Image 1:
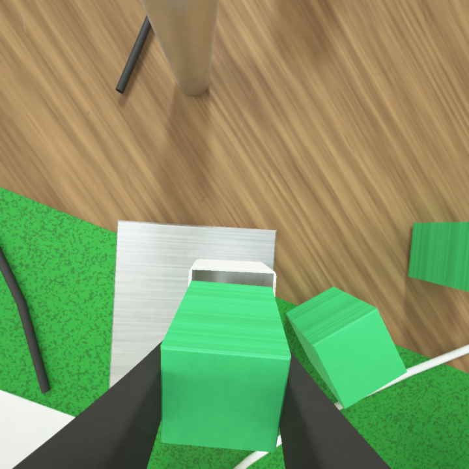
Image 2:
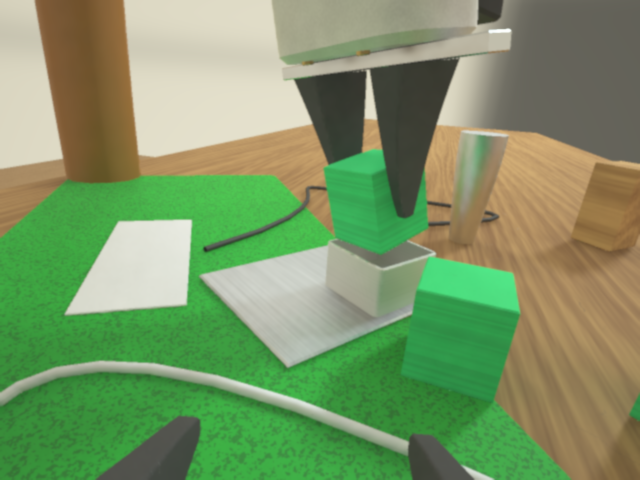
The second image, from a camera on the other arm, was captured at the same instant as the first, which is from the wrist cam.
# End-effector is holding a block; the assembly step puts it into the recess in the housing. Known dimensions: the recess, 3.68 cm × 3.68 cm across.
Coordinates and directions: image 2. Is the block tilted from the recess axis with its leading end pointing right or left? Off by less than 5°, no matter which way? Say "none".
Right

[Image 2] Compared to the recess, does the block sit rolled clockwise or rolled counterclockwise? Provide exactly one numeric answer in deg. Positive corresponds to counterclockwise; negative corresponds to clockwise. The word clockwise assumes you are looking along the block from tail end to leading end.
0

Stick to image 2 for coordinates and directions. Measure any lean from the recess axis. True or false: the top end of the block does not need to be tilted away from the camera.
False

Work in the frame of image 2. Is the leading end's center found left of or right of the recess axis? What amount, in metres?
0.0012 m left

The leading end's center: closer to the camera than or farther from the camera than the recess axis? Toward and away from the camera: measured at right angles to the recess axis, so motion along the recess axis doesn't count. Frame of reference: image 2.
Farther
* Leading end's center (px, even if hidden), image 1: x=228, y=318
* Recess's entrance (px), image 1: x=231, y=312
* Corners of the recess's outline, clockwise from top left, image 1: x=192, y=269, x=273, y=273, x=268, y=352, x=187, y=351
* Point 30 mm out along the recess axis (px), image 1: x=237, y=346
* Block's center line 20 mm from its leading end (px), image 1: x=225, y=353
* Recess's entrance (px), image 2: x=381, y=246
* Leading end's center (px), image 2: x=380, y=234
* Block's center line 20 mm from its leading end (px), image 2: x=376, y=196
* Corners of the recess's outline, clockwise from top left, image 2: x=329, y=241, x=380, y=229, x=434, y=252, x=382, y=268
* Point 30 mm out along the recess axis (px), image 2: x=389, y=188
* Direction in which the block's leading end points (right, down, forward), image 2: [0.17, 0.89, 0.43]
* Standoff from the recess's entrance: 0.0063 m
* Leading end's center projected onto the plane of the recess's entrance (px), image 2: x=379, y=246
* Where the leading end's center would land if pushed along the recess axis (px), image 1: x=228, y=312

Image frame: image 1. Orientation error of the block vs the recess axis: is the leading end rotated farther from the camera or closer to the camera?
Closer

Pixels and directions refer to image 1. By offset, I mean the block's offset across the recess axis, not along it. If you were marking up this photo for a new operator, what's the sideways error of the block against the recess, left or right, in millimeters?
Left, 1.4 mm

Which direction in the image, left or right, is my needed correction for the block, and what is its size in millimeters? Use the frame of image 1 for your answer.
Right, 1.4 mm
